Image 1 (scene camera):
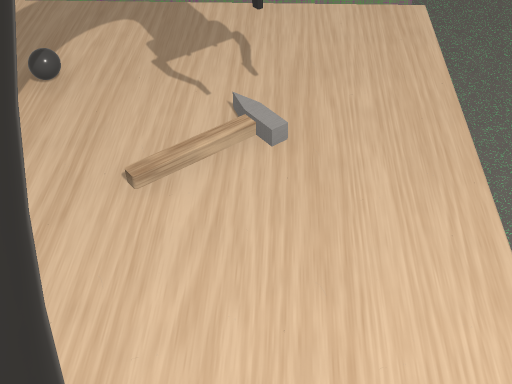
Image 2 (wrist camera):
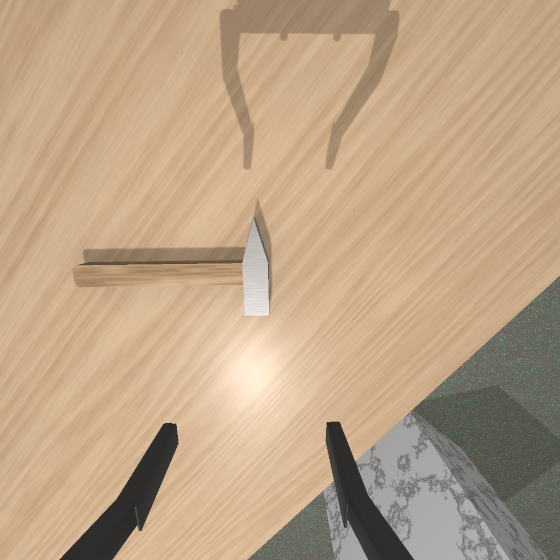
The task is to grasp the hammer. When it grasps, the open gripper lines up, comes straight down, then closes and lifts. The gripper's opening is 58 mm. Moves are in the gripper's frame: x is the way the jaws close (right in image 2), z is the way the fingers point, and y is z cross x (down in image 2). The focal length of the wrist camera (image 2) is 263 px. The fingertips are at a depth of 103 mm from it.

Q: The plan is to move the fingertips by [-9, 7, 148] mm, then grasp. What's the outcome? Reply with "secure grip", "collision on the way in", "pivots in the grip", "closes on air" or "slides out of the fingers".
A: secure grip

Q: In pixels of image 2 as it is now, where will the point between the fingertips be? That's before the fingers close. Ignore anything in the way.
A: [257, 311]

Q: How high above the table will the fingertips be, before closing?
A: 10 mm
